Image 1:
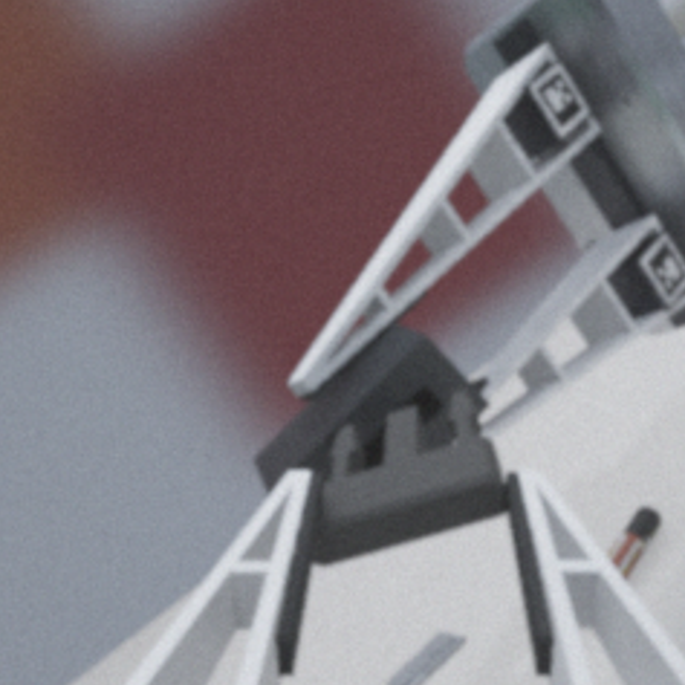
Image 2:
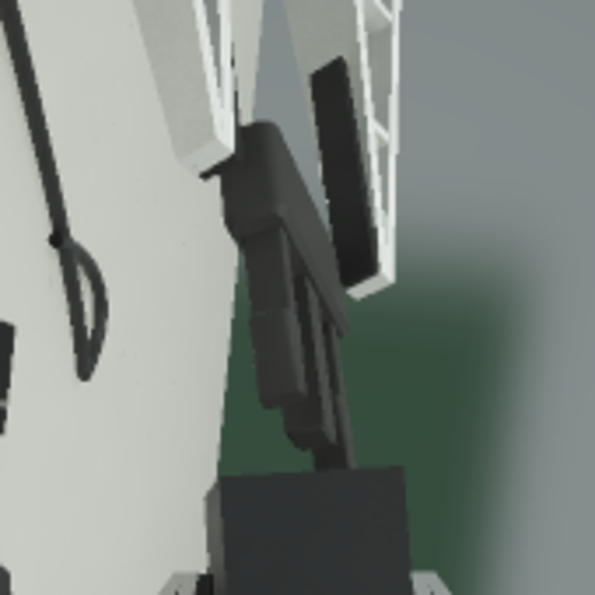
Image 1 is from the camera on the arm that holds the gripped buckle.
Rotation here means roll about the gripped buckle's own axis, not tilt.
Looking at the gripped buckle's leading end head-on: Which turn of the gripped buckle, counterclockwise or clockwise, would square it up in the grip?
counterclockwise

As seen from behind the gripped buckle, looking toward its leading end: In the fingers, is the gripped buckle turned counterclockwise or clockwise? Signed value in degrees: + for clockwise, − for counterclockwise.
-18.8

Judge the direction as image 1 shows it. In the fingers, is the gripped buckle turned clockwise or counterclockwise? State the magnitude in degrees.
18.8° counterclockwise

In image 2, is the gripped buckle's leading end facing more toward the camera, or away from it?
toward
